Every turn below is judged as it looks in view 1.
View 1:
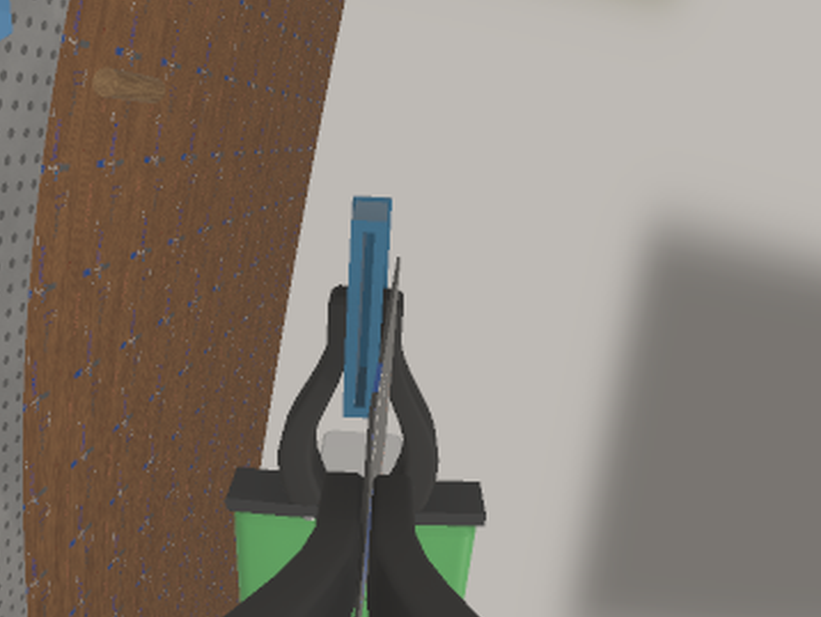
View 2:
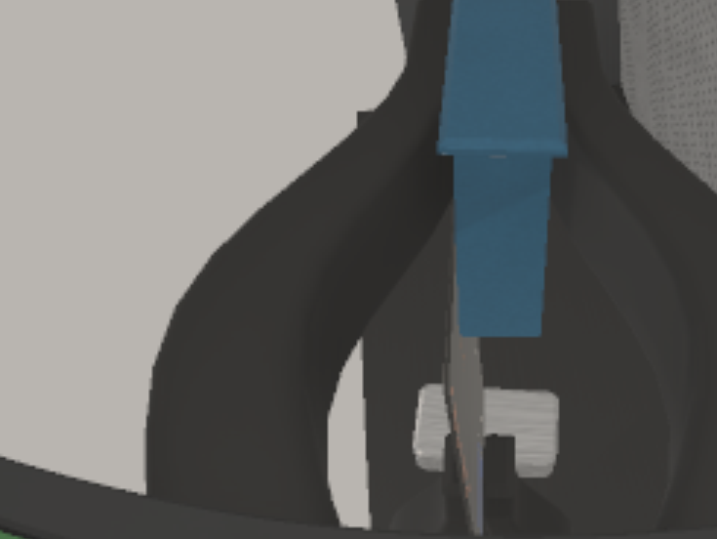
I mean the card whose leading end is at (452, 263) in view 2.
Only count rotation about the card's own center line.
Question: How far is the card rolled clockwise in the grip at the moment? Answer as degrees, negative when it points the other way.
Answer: 1
